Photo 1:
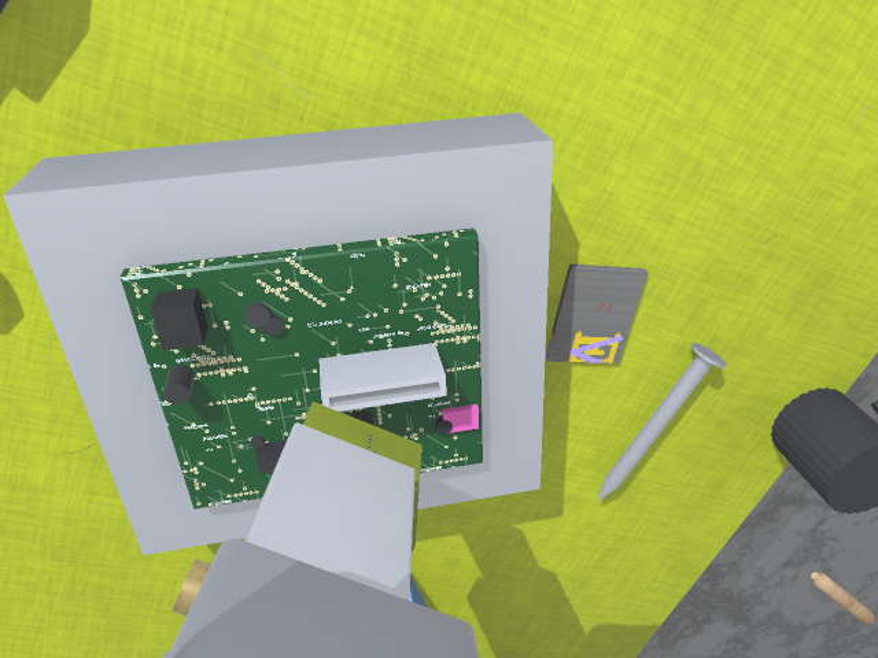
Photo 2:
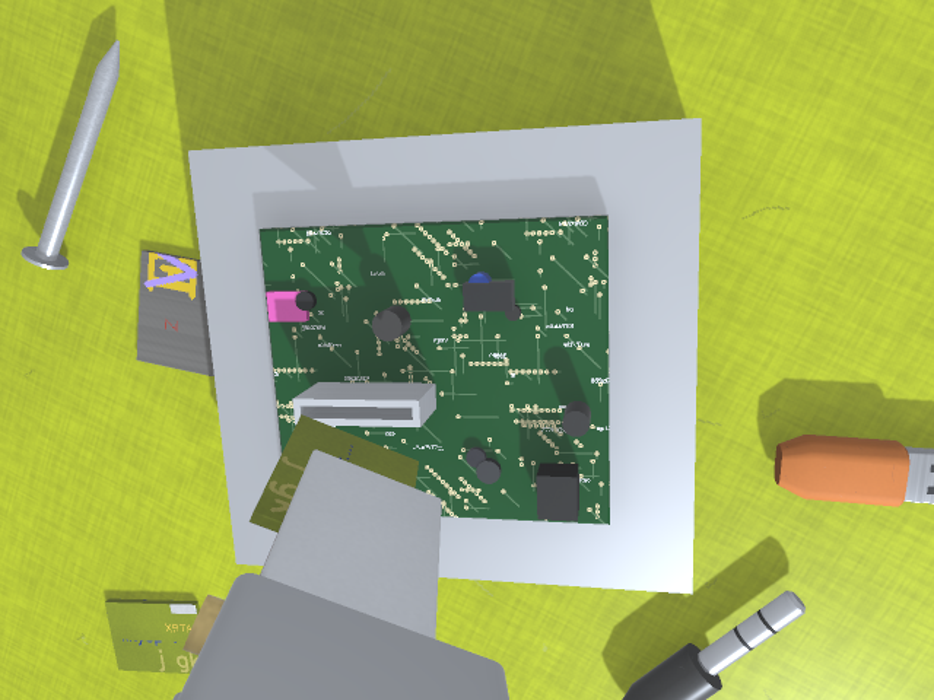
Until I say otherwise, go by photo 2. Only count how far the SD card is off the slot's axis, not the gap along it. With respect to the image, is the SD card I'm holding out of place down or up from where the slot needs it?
down
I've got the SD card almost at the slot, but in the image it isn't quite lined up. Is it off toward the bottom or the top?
bottom
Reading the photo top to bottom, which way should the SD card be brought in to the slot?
Toward the top
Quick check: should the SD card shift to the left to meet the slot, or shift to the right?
It should shift to the left.
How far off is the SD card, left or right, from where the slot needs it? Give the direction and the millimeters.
5.2 mm right
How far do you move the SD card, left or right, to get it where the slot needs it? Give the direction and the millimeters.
5.2 mm left
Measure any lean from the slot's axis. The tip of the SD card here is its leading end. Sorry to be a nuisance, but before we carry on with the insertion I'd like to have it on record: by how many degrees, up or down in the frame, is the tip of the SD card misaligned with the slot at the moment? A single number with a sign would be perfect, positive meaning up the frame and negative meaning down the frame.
+9°
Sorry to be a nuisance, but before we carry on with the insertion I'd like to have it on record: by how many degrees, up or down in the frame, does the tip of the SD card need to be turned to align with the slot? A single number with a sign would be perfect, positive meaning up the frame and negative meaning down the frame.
-9°
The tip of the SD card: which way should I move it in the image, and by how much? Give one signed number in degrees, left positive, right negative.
-11°
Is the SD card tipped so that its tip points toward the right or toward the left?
Its tip points toward the left.
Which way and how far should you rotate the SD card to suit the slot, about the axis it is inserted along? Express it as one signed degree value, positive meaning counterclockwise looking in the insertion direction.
+28°
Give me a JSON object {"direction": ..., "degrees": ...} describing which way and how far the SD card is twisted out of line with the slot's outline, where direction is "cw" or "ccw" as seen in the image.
{"direction": "cw", "degrees": 28}
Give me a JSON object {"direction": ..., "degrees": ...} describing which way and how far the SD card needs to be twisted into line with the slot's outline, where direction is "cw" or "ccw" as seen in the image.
{"direction": "ccw", "degrees": 28}
